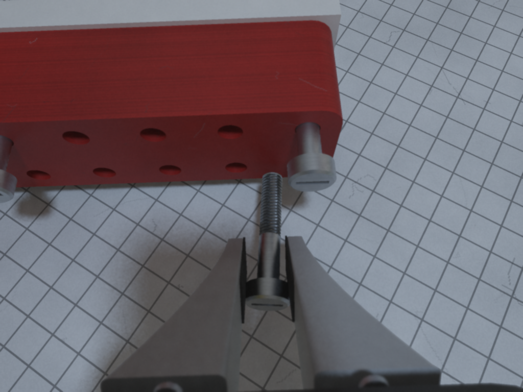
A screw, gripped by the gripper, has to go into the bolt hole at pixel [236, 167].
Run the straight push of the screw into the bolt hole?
No. Tilt the screw's rear end 5° to the right and 8° further from the camera, pivoting on its tip. Move the screw 14.0 mm to the left and 1.7 mm nearer to the camera. Then push it straight in.

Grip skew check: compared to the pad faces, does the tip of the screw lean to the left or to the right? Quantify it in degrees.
Right, 4°

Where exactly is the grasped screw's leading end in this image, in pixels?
[272, 177]

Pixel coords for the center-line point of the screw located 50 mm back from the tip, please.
[267, 303]

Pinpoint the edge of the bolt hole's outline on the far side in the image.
[236, 172]

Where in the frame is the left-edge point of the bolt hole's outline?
[225, 168]

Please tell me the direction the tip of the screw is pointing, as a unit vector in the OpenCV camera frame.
[0.05, -0.85, 0.53]

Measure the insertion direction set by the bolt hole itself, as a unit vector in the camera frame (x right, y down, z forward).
[-0.03, -0.92, 0.40]

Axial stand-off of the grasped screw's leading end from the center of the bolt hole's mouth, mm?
3.8 mm

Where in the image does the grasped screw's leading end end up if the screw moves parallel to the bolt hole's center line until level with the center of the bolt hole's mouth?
[271, 168]

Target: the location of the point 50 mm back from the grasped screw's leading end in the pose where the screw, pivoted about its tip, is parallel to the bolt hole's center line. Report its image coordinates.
[278, 308]
